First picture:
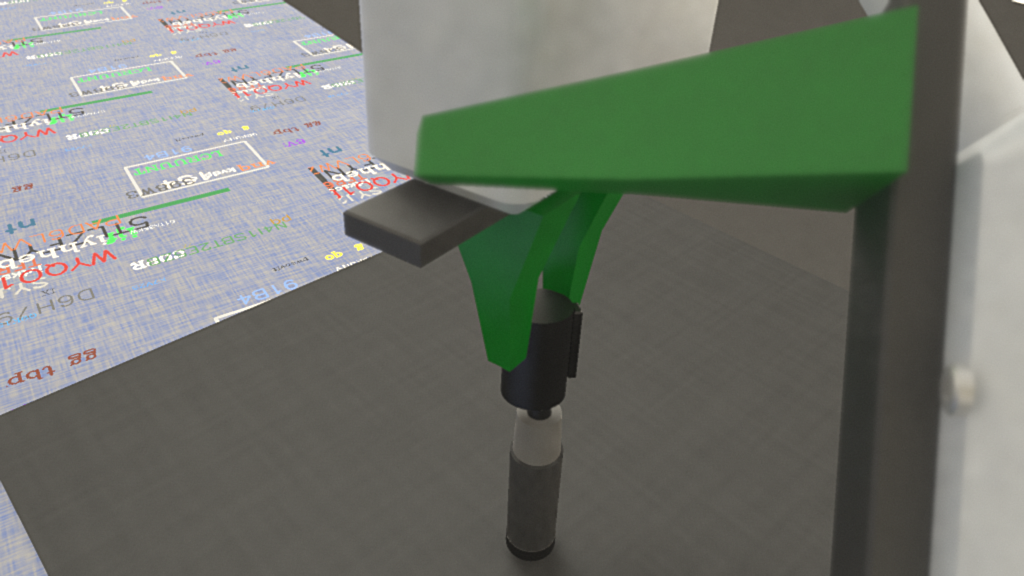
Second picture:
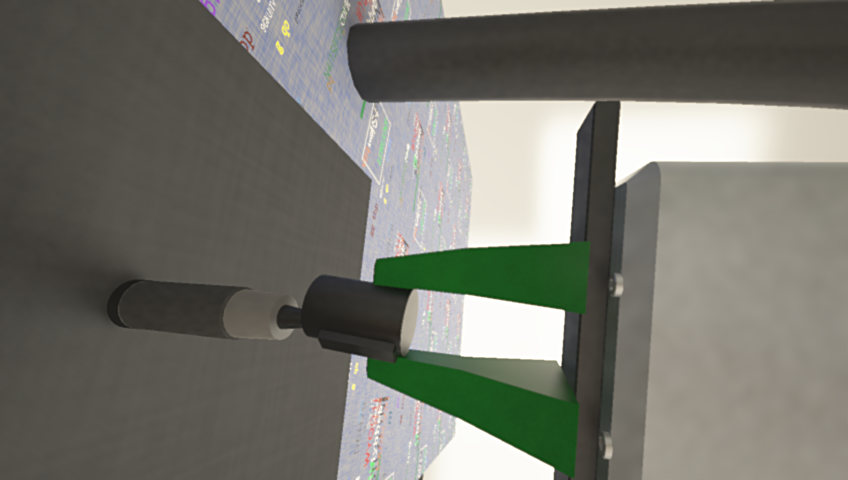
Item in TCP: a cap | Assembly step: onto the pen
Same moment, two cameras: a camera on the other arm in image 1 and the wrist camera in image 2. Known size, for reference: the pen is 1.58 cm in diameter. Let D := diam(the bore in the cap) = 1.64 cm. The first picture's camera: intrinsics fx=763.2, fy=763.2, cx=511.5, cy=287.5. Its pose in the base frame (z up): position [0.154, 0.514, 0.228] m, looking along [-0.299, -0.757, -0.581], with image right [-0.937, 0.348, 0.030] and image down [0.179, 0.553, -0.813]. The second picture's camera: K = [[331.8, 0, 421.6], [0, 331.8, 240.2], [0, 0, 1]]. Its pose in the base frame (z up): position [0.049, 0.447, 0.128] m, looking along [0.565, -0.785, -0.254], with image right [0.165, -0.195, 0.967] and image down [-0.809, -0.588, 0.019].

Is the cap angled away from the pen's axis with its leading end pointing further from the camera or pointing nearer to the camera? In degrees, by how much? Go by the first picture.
Nearer, 7°
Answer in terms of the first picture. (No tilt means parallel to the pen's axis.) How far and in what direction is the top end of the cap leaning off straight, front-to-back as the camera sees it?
7° away from the camera
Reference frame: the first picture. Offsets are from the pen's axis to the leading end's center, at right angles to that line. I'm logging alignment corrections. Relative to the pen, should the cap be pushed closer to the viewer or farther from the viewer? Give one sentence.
It should be pushed farther from the viewer.
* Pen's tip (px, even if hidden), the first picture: (541, 385)
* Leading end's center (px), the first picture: (533, 391)
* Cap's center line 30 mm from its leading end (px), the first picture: (539, 305)
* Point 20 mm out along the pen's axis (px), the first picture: (544, 334)
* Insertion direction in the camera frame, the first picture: [-0.03, 0.81, 0.58]
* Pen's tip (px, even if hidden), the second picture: (314, 319)
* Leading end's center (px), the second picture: (318, 305)
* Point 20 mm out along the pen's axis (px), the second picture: (373, 325)
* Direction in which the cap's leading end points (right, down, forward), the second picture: [-0.97, -0.12, 0.20]
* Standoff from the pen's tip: 1.2 mm
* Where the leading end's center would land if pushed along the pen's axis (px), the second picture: (314, 304)
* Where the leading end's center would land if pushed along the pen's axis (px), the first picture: (532, 394)
